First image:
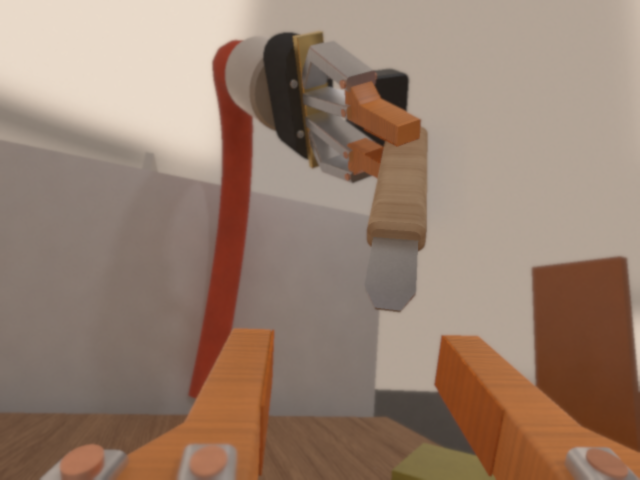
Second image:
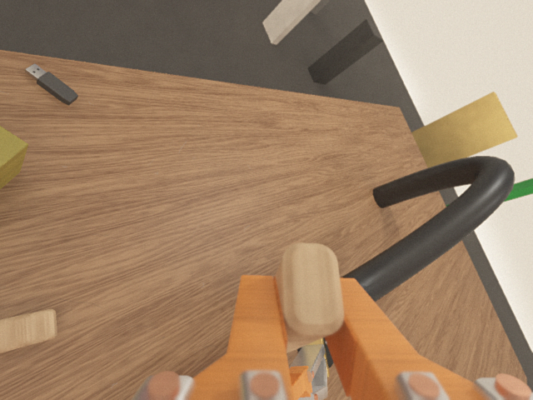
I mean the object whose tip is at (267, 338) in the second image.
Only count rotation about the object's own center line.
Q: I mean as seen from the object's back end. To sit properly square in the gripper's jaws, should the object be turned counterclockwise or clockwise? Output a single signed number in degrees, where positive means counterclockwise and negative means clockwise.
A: -0.6
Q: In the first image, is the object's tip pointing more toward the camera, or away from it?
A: toward
